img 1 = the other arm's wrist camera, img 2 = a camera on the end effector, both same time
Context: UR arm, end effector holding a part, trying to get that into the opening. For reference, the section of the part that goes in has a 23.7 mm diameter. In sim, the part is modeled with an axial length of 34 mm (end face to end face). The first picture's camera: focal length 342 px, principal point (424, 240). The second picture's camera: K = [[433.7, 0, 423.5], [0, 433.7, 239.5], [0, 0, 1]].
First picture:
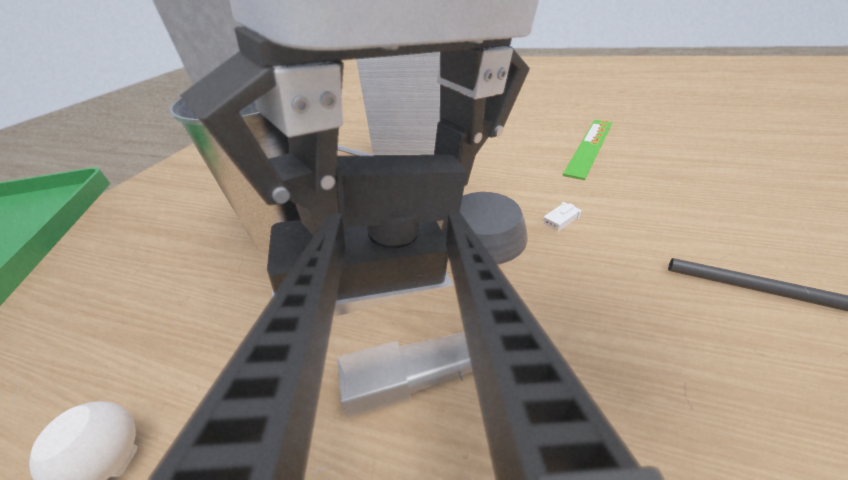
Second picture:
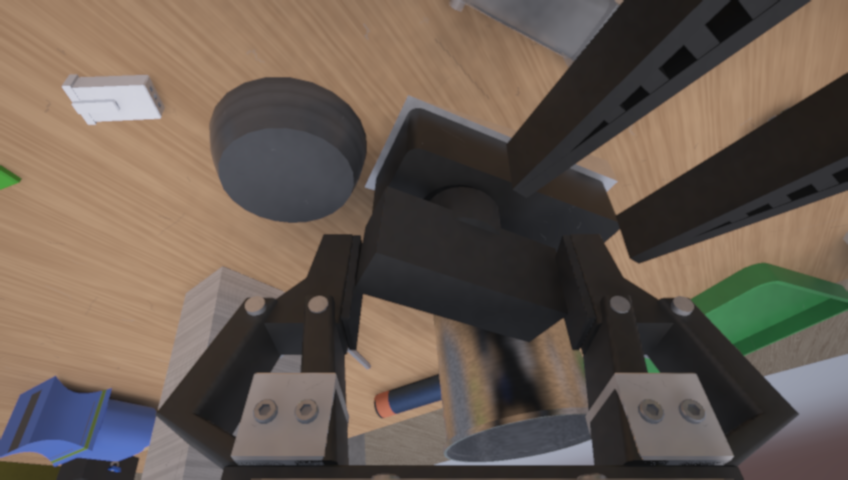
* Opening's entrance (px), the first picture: (392, 232)
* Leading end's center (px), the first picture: (392, 231)
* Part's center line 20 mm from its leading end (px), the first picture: (395, 193)
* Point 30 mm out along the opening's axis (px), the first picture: (393, 176)
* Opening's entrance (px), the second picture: (454, 212)
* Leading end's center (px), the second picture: (461, 213)
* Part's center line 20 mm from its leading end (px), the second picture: (461, 262)
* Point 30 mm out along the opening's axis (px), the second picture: (459, 287)
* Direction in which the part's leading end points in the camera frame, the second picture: [0.05, -0.75, 0.66]
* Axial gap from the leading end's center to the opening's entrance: 3.0 mm
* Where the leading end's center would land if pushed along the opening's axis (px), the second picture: (460, 207)
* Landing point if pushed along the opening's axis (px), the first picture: (392, 236)

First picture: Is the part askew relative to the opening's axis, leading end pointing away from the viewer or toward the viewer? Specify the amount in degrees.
2° toward

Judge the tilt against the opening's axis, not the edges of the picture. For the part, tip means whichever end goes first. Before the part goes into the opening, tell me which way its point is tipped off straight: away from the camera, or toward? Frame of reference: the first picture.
Toward

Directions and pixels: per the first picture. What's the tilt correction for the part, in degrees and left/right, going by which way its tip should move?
2° right

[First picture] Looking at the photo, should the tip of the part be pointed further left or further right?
It should be pointed further right.

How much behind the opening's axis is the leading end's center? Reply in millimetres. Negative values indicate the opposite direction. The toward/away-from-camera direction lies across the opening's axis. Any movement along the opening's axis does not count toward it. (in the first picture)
-3.0

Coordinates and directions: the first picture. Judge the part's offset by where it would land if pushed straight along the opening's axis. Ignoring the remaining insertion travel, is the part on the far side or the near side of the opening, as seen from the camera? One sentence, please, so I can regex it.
It is on the near side.
